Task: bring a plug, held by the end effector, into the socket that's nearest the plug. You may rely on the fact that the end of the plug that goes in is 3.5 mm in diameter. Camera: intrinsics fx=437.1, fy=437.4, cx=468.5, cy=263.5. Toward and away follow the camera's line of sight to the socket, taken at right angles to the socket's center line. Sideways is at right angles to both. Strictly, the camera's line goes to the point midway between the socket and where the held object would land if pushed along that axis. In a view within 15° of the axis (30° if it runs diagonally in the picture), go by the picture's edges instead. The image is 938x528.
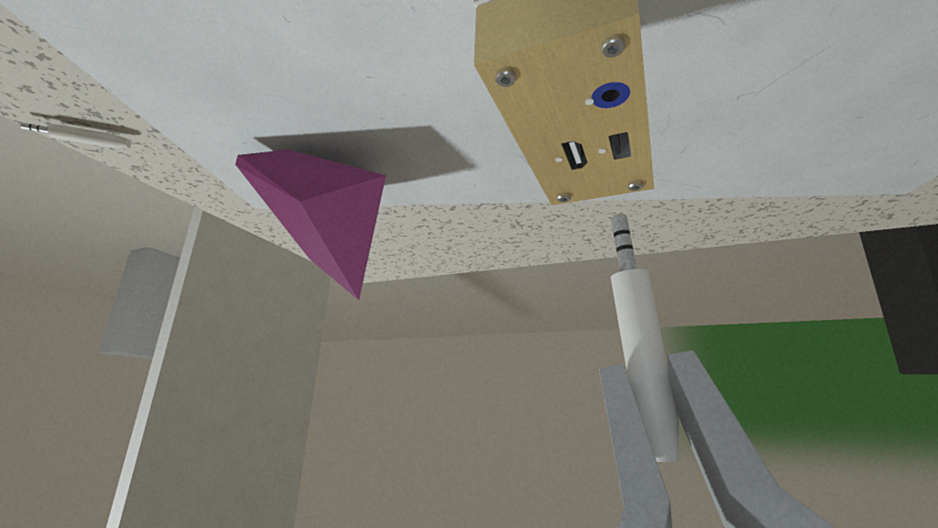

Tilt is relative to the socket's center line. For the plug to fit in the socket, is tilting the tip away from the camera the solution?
Yes
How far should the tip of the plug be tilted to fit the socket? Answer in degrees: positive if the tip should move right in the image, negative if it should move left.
+5°
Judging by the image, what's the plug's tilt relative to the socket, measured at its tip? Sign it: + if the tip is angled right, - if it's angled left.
-5°
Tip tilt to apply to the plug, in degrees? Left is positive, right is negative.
-5°
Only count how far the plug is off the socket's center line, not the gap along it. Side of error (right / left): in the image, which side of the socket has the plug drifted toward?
Left
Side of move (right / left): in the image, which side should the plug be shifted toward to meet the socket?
Right
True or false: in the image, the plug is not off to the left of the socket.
False
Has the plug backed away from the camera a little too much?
Yes
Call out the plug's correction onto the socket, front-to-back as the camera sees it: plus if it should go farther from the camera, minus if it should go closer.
-4.5 mm
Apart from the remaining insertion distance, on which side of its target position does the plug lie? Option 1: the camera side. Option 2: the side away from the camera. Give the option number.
2
